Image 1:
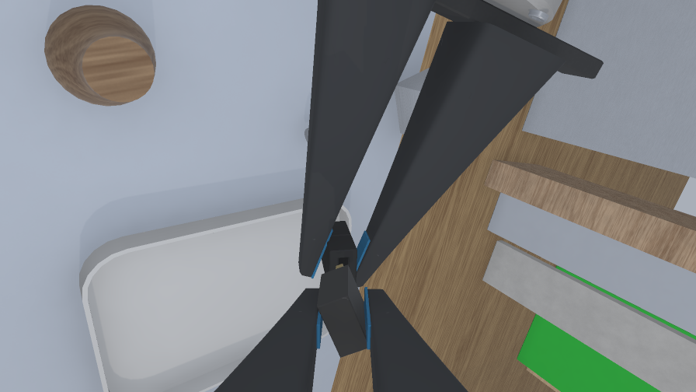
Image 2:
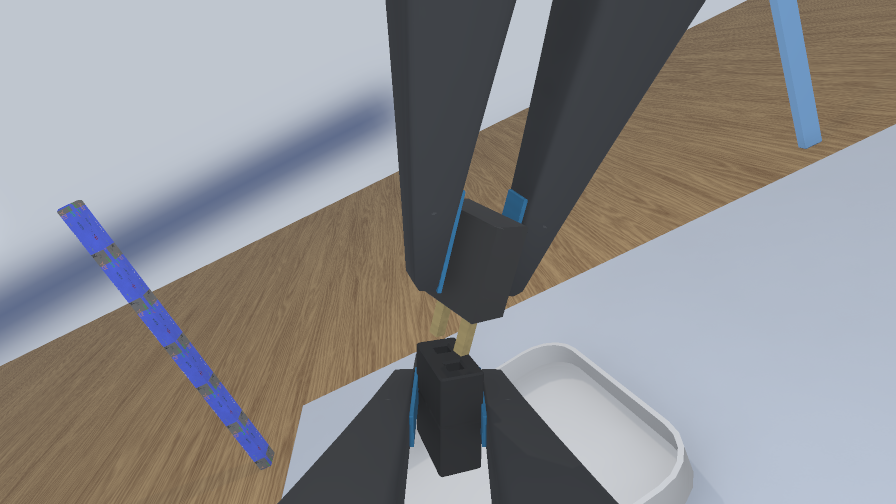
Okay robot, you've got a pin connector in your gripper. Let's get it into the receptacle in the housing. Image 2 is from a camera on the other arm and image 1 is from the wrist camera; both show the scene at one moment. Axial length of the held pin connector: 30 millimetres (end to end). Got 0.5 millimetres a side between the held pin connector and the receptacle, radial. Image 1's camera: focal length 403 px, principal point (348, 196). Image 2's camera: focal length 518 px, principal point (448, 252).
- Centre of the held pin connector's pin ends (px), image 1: (344, 277)
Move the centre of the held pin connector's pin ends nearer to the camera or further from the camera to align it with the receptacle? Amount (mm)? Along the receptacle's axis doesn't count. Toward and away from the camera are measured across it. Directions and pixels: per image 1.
0 mm
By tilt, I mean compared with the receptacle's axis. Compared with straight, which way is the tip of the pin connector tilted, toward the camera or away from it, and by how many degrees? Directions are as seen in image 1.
Away from the camera, 10°
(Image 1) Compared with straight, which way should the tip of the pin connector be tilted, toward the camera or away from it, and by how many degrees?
Toward the camera, 10°
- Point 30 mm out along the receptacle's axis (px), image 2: (449, 221)
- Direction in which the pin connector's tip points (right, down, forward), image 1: [0.00, -0.26, 0.97]
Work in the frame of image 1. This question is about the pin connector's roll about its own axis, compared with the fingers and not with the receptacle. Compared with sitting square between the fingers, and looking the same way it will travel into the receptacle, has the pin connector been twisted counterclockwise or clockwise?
counterclockwise
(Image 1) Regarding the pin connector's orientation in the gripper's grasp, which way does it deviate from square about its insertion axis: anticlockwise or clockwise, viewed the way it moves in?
Anticlockwise
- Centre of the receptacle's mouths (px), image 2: (448, 356)
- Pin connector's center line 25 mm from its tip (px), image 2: (476, 234)
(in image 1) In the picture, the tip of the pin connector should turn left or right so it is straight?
left
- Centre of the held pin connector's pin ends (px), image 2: (448, 342)
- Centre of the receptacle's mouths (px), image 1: (343, 272)
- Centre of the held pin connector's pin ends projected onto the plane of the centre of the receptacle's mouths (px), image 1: (343, 272)
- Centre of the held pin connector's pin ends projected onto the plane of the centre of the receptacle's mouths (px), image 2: (448, 356)
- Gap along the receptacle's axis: 3 mm
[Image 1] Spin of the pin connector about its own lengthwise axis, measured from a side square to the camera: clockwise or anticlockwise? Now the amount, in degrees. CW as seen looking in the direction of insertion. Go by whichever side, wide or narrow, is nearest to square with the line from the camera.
Anticlockwise, 22°
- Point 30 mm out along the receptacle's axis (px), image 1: (361, 330)
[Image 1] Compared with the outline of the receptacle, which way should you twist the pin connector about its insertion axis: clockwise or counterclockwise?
Twist it clockwise.
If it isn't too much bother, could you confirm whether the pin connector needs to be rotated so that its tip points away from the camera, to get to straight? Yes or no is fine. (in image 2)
No
